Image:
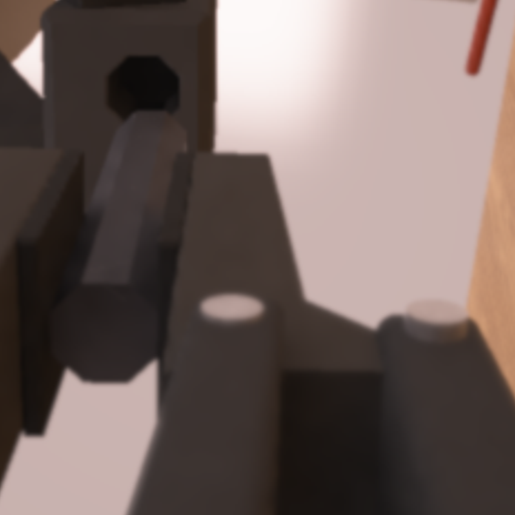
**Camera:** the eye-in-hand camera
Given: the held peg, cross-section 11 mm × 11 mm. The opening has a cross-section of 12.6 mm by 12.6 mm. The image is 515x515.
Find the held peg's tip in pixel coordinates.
[151, 144]
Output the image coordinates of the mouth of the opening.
[143, 92]
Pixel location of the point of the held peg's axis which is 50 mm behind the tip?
[123, 258]
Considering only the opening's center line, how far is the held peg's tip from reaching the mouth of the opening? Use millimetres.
Unclear when looking along the axis: about 16 to 37 mm. A look from the side would settle it.
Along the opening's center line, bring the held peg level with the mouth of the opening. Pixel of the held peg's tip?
[160, 114]
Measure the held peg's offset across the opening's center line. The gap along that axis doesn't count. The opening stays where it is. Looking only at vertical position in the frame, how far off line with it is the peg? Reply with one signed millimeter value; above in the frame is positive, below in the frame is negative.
-4.0 mm
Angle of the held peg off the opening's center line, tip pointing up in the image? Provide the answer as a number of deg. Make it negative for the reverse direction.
+1
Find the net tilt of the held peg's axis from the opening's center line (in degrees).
1°
